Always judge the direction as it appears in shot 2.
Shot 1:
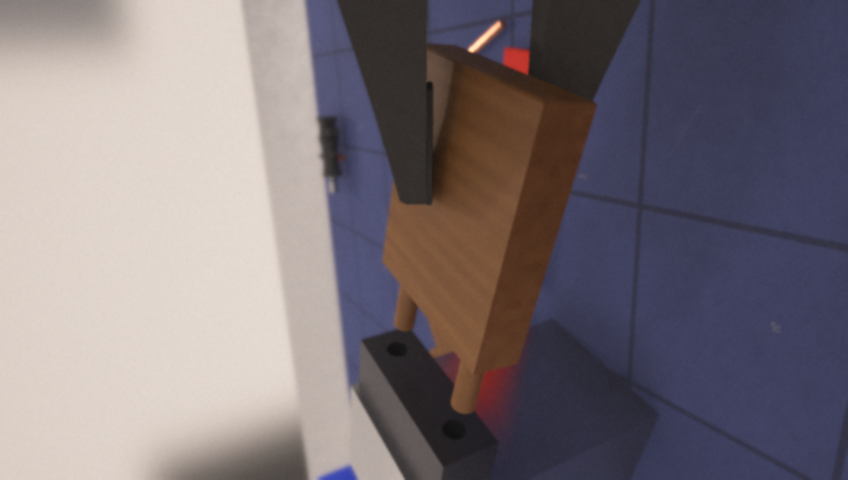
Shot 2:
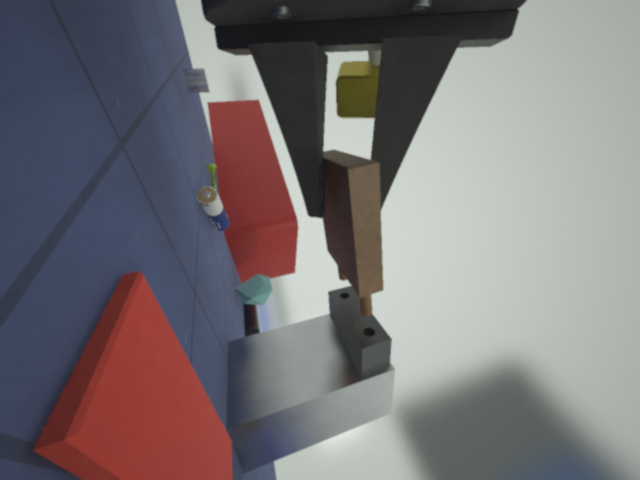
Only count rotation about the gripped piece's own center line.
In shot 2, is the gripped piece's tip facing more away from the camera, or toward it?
Away
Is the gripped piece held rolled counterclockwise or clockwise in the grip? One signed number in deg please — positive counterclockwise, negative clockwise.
27.4
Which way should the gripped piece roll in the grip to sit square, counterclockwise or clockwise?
Clockwise
